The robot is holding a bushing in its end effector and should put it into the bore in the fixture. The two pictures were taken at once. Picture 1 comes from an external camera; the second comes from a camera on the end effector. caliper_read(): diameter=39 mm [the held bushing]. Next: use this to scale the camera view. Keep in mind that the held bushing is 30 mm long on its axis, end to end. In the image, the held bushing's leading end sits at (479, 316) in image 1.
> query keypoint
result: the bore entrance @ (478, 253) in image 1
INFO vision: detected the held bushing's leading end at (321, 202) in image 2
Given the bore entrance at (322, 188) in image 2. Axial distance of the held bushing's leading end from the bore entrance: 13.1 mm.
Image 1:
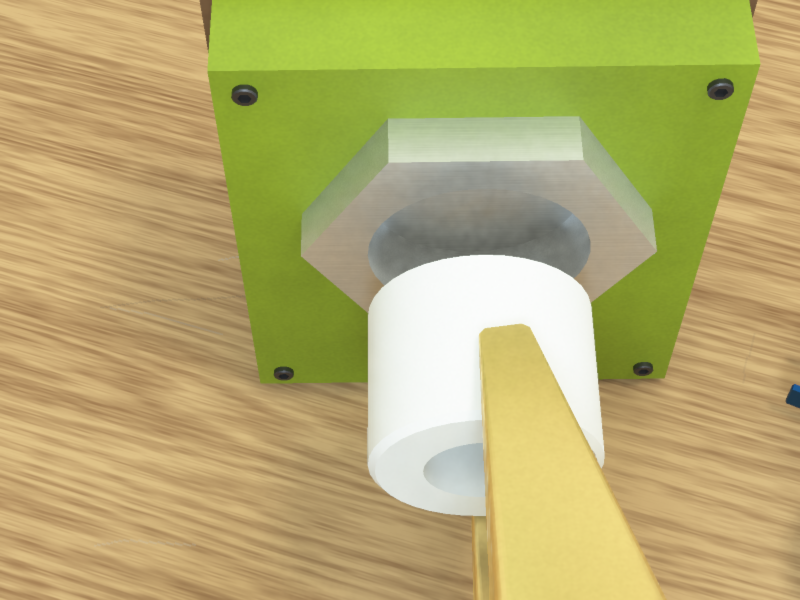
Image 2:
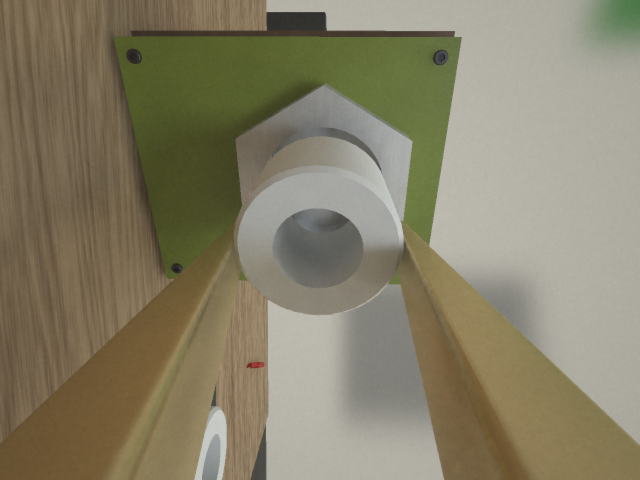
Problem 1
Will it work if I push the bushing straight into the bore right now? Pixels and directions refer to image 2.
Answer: Yes. It's lined up and straight, so slide it straight in.
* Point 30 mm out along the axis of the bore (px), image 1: (486, 402)
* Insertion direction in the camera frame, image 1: [-0.01, -0.85, 0.52]
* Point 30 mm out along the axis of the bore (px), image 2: (319, 228)
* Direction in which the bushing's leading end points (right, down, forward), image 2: [0.03, -0.45, 0.89]
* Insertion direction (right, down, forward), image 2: [0.04, -0.45, 0.89]
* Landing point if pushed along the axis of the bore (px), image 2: (322, 187)
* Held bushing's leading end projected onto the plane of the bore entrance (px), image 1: (476, 253)
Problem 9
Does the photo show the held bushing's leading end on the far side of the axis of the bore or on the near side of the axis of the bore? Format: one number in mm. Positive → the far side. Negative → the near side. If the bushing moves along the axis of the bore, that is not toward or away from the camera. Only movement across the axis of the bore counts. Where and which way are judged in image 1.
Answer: 0
